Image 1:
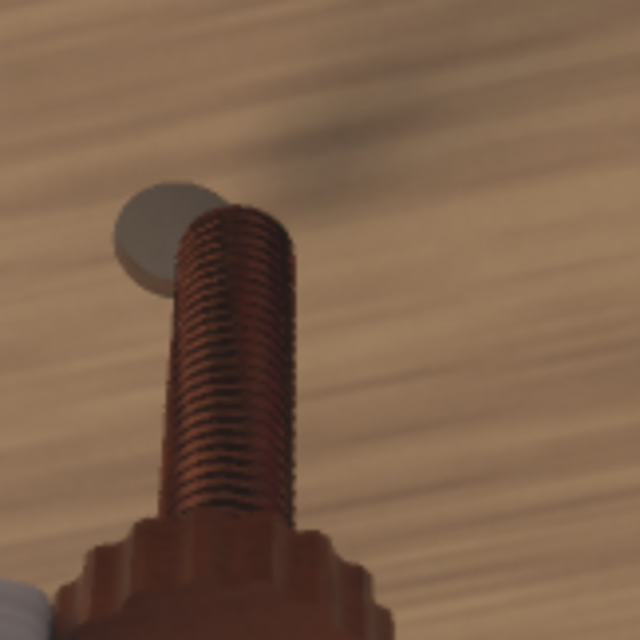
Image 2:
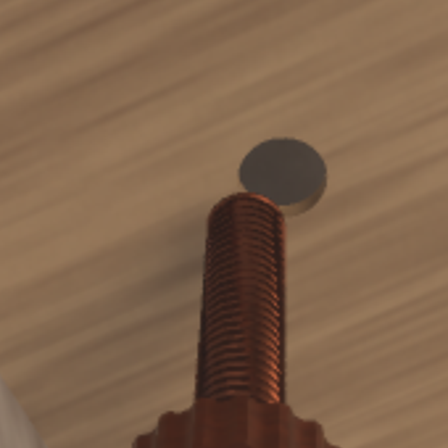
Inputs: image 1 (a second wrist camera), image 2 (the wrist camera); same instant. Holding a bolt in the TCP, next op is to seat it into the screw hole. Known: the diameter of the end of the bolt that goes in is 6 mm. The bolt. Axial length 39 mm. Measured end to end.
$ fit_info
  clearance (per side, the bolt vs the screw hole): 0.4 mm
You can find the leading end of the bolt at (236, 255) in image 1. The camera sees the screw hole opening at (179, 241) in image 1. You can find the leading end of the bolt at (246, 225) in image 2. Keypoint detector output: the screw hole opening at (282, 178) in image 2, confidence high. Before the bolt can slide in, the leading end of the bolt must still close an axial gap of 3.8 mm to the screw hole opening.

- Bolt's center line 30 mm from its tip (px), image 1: (223, 595)
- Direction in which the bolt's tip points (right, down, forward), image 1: [-0.02, -0.54, 0.84]
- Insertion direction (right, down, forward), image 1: [0.03, -0.53, 0.85]
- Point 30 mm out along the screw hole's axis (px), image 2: (301, 394)
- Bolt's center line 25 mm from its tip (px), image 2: (239, 410)
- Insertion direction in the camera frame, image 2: [-0.06, -0.54, 0.84]
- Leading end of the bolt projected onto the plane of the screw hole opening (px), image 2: (245, 201)
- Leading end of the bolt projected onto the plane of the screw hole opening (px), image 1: (241, 219)
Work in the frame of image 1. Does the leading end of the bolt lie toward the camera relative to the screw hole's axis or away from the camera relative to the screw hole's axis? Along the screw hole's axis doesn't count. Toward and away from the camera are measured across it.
Toward
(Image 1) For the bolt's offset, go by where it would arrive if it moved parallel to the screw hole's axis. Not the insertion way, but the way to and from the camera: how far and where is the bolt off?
1.8 mm too close to the camera
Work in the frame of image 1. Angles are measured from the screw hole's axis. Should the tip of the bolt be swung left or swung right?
It should be swung right.
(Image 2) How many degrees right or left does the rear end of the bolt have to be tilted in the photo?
3° right.
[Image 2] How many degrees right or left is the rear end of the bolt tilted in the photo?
3° left.
